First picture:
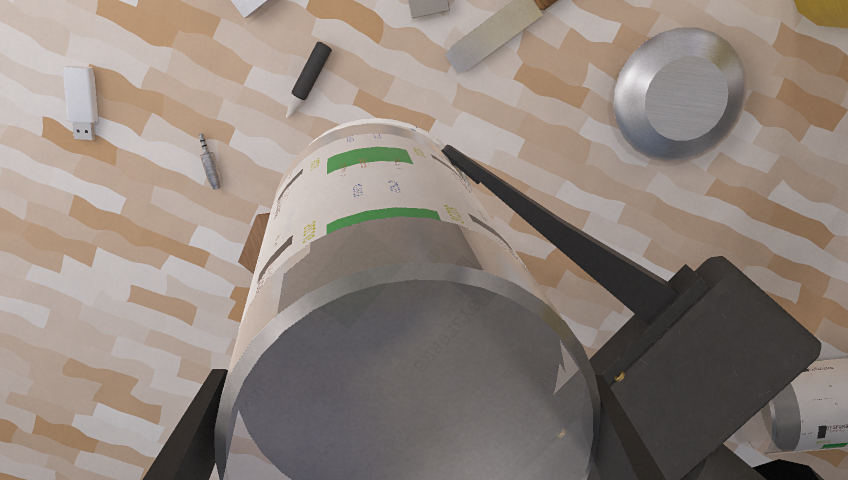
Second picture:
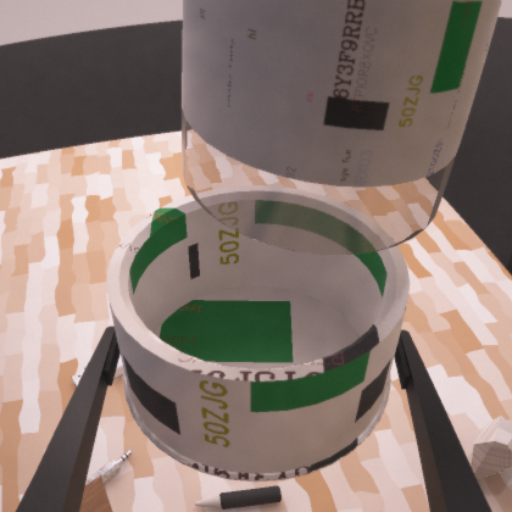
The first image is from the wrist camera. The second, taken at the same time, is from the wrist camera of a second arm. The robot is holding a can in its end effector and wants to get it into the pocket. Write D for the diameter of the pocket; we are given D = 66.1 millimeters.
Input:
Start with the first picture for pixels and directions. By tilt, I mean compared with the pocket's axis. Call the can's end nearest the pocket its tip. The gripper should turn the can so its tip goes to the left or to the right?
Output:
So the tip goes to the right.
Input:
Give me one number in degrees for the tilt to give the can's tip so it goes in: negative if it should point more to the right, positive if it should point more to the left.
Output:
-6°
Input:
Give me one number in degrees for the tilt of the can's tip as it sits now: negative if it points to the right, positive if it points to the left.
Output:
+6°
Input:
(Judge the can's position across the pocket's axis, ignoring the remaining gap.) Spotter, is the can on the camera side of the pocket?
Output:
Yes
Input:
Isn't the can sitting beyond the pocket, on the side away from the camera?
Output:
No
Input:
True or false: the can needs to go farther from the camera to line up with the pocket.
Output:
True
